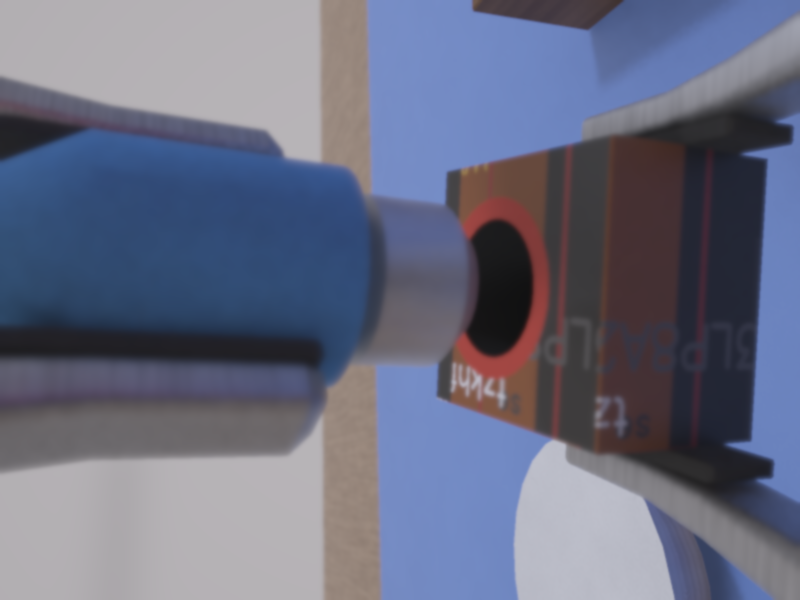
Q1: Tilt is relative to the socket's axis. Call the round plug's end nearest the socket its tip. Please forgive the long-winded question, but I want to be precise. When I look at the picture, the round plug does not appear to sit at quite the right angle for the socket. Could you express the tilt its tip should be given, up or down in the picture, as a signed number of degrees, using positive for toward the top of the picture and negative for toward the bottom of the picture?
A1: +2°
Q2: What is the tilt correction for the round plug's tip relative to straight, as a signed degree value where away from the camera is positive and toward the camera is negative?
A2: +2°
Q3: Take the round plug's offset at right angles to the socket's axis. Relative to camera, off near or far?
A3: Near
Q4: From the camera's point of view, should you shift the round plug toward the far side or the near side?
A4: The far side
